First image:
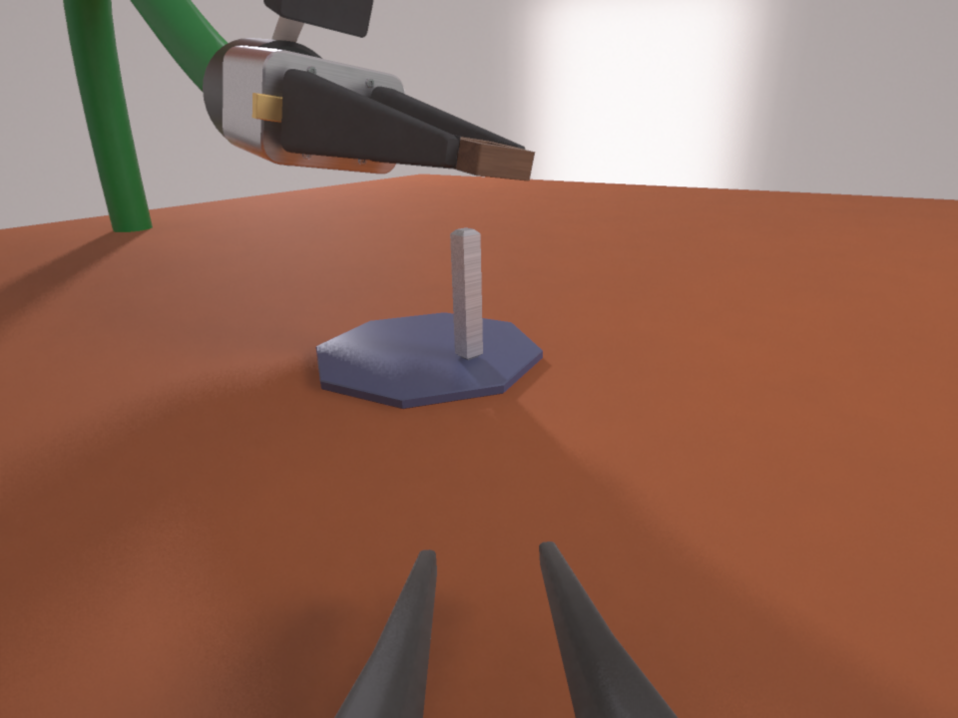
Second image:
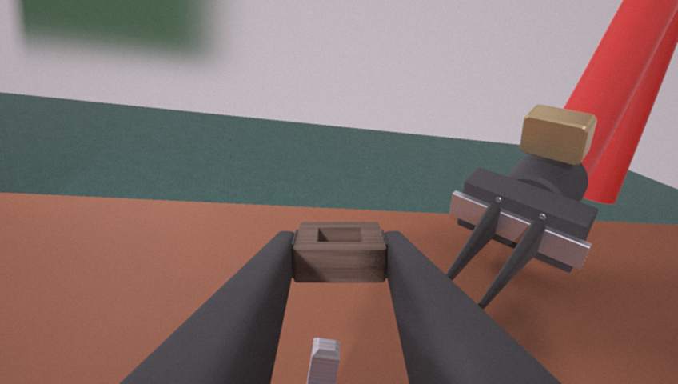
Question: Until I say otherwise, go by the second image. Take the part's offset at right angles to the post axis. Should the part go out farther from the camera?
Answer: No
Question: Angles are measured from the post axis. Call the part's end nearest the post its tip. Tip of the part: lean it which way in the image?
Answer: Left
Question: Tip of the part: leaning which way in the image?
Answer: Right
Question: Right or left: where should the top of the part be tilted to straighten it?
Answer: right
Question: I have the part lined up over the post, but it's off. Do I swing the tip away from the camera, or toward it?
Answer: Away from the camera.
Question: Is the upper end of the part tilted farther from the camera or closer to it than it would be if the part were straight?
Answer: farther
